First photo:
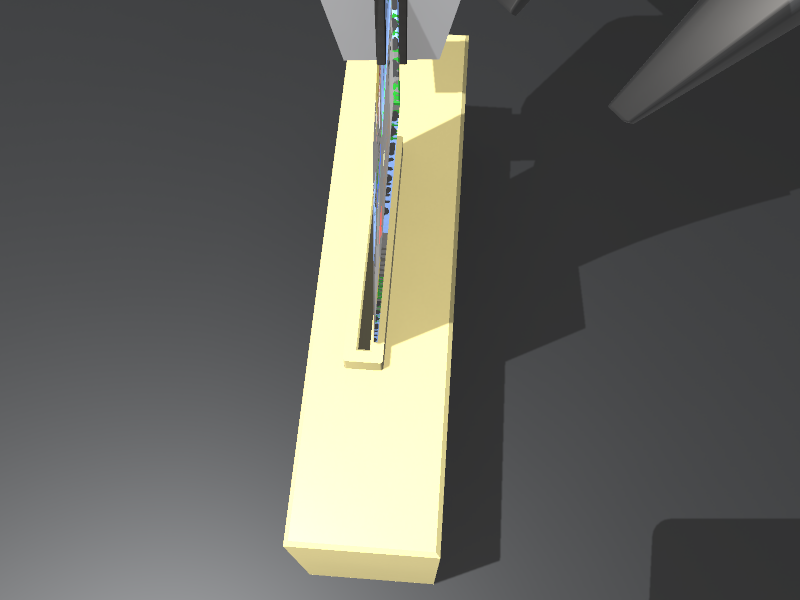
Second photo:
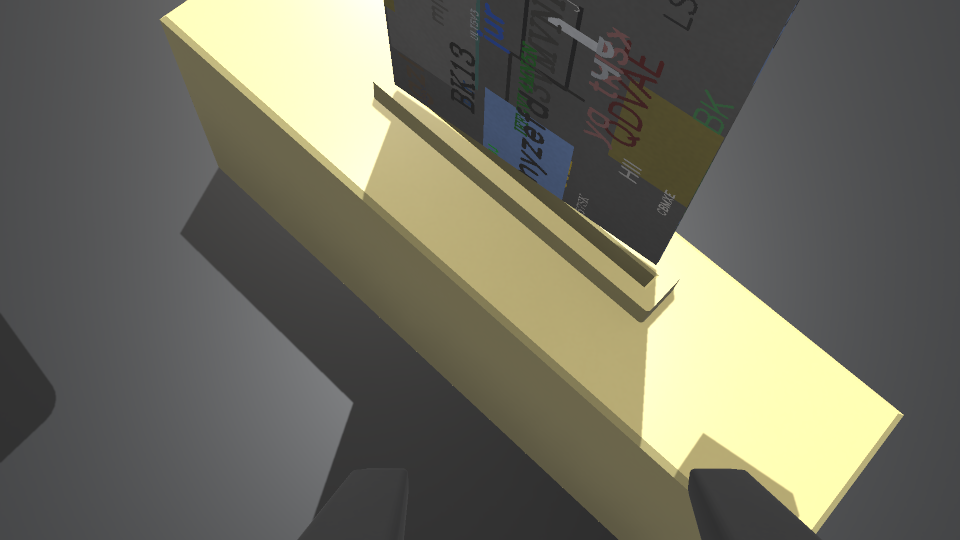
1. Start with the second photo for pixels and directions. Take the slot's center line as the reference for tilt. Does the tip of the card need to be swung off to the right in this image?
No.

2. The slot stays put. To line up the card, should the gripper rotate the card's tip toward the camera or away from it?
Rotate the tip 4° toward the camera.

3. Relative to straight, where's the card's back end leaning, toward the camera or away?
It's leaning toward the camera.

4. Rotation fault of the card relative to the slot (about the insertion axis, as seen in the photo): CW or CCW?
CCW

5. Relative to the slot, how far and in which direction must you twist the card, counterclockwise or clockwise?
Twist it 5° clockwise.

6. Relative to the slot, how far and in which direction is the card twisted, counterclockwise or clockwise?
It's twisted 5° counterclockwise.
